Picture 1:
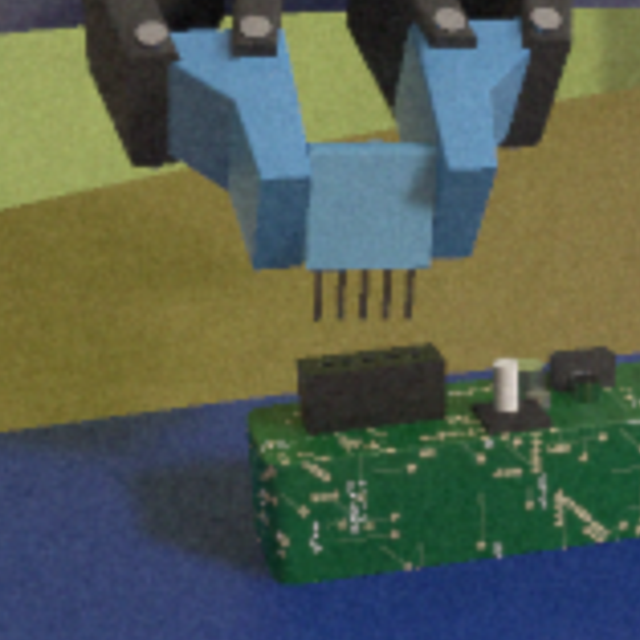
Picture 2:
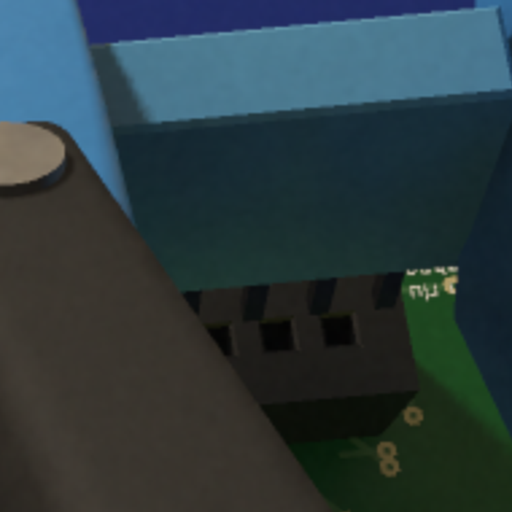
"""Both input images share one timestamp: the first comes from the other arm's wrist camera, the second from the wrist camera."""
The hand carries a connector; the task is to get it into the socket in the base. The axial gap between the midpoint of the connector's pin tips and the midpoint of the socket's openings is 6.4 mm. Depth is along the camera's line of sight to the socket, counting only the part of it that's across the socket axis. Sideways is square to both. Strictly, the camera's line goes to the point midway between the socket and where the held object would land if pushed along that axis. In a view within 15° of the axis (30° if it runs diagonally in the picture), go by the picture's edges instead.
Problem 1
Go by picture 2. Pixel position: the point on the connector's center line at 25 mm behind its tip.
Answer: [291, 94]
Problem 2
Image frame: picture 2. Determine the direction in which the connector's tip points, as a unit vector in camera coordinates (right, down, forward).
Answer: [0.05, 0.45, 0.89]
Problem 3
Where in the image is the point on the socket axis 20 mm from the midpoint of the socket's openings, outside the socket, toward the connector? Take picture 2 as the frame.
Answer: [283, 217]
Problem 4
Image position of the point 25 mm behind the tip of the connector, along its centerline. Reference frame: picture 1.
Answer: [370, 161]
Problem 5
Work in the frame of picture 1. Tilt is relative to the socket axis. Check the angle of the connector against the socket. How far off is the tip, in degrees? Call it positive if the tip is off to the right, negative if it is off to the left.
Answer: -6°
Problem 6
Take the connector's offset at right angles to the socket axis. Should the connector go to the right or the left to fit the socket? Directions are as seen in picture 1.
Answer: It should go to the right.
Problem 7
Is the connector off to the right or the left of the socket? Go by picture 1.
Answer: It's off to the left.
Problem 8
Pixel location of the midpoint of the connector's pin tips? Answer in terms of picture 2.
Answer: [251, 311]
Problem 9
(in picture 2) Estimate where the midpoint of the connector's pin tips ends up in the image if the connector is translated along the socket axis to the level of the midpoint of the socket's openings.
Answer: [231, 347]
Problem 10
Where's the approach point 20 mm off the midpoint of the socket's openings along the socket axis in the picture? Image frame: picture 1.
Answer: [362, 233]
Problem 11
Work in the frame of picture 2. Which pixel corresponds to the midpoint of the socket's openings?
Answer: [217, 340]
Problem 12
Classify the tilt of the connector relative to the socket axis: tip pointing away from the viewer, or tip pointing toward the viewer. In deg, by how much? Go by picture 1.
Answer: Away, 4 degrees
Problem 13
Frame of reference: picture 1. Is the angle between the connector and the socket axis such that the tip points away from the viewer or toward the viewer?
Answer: Away
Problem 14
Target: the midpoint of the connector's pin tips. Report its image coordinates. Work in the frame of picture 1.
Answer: [362, 318]
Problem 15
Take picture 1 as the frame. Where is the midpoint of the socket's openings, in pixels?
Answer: [370, 359]
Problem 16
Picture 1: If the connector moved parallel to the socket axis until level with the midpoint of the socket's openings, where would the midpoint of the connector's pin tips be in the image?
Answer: [364, 358]
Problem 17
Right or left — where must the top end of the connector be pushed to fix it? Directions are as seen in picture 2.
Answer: It must be pushed to the right.
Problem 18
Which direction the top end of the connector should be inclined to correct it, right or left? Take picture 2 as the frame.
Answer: It should be inclined to the right.
